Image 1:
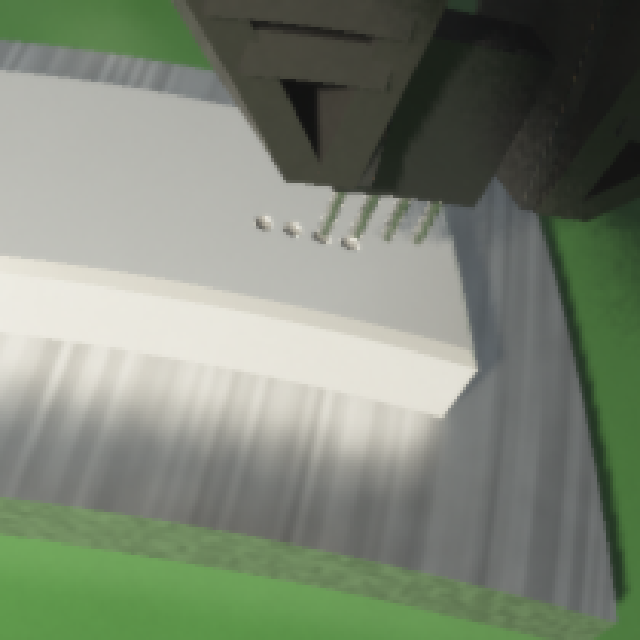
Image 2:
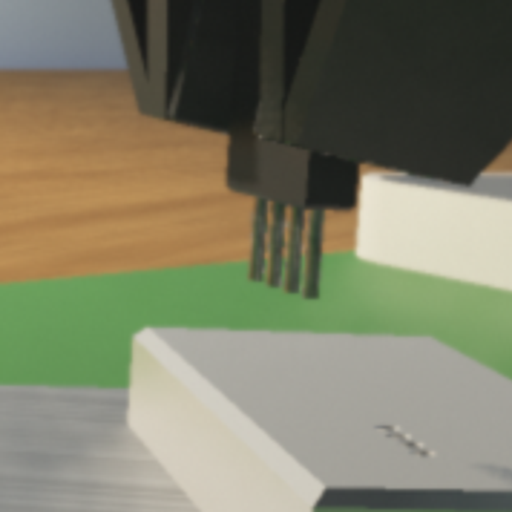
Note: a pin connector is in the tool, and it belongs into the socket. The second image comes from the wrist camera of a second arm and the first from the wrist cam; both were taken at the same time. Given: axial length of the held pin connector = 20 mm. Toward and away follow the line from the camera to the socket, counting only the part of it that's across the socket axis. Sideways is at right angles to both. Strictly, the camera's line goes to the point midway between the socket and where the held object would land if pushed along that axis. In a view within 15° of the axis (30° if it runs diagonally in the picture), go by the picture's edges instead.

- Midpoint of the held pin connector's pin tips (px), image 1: x=370, y=235
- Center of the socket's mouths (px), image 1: x=307, y=232
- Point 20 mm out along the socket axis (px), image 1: x=381, y=54
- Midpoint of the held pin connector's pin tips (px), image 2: x=282, y=289
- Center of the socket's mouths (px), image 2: x=404, y=440
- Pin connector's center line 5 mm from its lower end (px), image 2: x=287, y=209
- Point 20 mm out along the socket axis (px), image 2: x=429, y=132
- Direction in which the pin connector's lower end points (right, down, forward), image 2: [-0.07, 0.99, 0.15]
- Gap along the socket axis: 9.7 mm
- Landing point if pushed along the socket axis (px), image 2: x=271, y=441
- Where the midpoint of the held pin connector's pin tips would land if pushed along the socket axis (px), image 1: x=330, y=315
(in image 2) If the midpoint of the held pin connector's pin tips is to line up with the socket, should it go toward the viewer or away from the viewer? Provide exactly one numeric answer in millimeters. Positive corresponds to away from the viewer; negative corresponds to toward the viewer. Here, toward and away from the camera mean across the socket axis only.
+3.8
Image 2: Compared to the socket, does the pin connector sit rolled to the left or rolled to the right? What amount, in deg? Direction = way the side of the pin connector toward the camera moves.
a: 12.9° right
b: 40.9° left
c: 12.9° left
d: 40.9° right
a
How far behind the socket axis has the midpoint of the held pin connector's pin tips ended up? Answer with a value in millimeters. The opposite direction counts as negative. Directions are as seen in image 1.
-8.2
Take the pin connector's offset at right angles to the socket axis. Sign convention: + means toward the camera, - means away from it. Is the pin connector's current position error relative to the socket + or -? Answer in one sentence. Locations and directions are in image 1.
The error is +.
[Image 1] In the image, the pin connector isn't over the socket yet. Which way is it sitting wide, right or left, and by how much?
Right, 4.5 mm
